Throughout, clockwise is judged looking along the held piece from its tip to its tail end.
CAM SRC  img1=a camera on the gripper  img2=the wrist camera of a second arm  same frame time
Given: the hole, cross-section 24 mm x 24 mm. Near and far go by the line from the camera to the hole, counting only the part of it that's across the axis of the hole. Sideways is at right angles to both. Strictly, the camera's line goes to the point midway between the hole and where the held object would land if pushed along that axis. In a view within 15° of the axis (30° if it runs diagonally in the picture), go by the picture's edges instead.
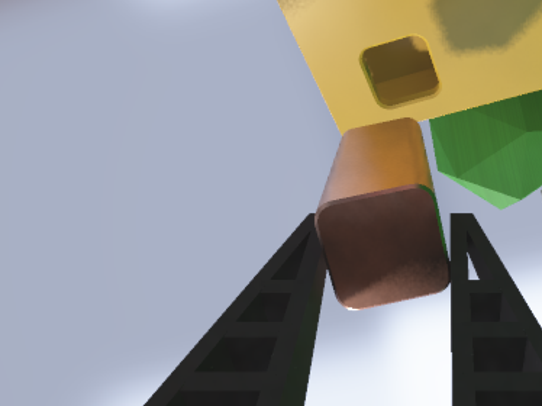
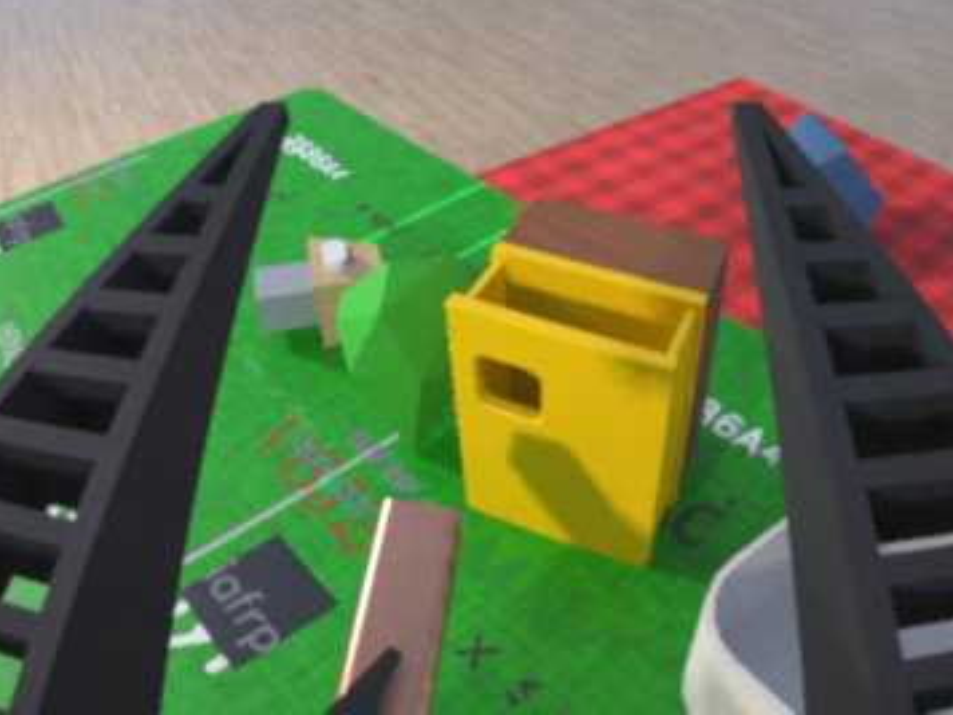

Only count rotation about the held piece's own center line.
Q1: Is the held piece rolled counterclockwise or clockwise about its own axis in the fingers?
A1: Clockwise
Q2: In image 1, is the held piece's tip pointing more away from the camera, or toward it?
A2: Away
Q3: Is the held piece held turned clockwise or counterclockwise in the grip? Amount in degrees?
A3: 11° clockwise
